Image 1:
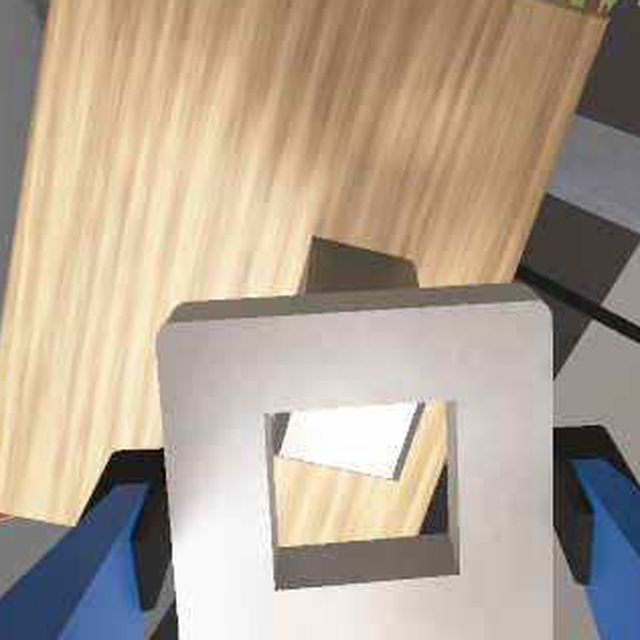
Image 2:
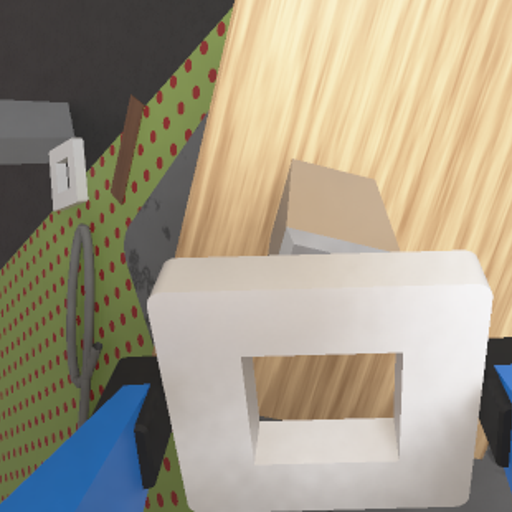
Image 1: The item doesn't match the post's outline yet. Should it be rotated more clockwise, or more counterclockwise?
It should be rotated more clockwise.
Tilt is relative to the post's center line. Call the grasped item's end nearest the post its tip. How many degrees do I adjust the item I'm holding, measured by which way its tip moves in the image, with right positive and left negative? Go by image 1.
2°
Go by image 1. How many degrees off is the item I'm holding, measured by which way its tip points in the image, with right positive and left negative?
-2°
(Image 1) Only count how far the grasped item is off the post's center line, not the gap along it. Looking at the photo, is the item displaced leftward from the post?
No
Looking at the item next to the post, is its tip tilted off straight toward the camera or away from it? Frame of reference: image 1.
Its tip is tilted off away from the camera.
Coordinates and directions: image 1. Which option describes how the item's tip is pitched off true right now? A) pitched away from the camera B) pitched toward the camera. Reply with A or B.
A
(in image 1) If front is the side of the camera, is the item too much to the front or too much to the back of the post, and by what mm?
Too much to the front, 4.2 mm.
